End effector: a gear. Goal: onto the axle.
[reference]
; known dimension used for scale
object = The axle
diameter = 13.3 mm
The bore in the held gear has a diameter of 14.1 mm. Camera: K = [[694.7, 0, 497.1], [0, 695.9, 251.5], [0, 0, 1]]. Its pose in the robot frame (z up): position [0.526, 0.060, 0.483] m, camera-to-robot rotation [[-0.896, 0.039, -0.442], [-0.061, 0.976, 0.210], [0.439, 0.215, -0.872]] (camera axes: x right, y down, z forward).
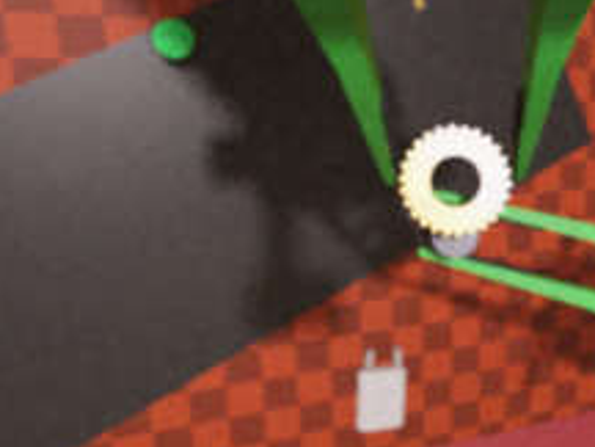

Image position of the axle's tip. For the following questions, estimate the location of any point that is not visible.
(455, 234)
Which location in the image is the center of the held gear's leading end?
(455, 181)
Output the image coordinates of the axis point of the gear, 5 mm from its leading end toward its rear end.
(455, 181)
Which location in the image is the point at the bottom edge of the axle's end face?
(455, 257)
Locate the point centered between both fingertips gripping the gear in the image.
(455, 176)
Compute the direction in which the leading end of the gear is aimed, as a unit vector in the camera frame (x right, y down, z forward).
[-0.06, -0.11, 0.99]
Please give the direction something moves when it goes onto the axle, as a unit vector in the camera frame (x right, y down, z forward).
[-0.11, -0.11, 0.99]
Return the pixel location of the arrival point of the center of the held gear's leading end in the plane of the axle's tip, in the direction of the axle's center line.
(454, 180)
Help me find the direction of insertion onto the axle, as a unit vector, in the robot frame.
[-0.34, 0.11, -0.93]
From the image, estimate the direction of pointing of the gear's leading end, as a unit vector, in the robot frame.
[-0.39, 0.11, -0.92]
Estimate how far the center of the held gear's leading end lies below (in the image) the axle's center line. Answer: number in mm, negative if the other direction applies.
-15.3
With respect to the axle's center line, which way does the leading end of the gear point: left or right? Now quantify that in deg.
right, 3 deg
